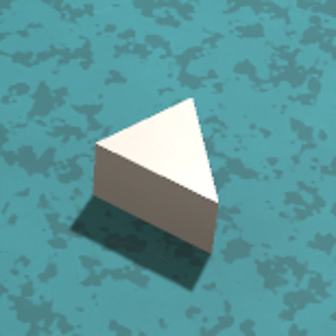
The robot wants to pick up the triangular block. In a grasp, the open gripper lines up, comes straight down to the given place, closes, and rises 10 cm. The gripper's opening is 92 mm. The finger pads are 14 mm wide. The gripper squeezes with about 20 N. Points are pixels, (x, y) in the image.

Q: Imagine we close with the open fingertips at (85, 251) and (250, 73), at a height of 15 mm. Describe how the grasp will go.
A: It's held firmly, and lifts cleanly.
